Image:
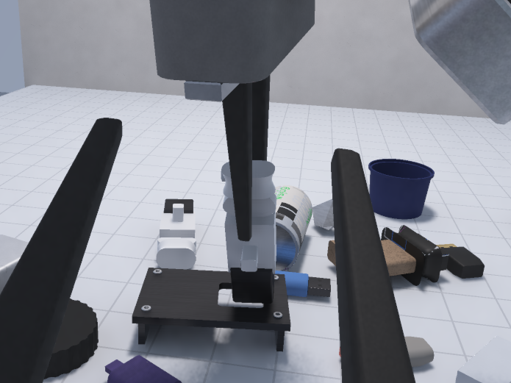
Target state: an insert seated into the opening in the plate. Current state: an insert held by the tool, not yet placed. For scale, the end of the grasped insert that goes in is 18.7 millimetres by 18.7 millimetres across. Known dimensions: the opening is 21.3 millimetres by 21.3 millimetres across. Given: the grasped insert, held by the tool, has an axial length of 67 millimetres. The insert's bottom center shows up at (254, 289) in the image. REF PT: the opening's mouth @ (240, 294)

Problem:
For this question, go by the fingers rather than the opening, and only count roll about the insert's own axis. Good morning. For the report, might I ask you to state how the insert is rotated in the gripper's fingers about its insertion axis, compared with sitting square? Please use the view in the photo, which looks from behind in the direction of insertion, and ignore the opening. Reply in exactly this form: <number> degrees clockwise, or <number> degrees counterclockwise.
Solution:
12 degrees counterclockwise
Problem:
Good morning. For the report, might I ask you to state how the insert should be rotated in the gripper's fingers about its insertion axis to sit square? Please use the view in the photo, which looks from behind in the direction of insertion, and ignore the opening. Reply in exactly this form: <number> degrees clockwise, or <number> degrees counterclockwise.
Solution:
12 degrees clockwise
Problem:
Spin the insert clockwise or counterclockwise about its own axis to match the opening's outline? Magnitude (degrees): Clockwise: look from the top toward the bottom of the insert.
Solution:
5 deg counterclockwise
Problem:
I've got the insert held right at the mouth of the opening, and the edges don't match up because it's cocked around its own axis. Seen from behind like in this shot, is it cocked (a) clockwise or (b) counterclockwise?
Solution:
a
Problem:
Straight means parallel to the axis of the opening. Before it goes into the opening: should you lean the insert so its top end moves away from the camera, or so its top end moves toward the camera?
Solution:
away
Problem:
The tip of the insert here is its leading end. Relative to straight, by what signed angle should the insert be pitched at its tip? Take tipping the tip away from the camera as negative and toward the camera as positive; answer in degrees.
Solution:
+14°
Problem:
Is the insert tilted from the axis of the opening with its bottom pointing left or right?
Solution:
right
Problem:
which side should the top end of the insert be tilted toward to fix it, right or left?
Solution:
right
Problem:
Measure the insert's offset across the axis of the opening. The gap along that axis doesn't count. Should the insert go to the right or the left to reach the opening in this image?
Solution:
The left
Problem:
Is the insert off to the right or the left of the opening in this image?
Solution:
The right
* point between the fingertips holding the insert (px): (252, 226)
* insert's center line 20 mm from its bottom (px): (252, 257)
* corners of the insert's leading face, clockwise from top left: (237, 275), (273, 276), (272, 303), (233, 302)
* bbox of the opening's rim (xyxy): [217, 282, 263, 308]
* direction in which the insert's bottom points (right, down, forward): [0.06, 0.84, 0.55]
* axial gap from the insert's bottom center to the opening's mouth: 0.29 cm
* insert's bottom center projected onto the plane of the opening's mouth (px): (253, 294)
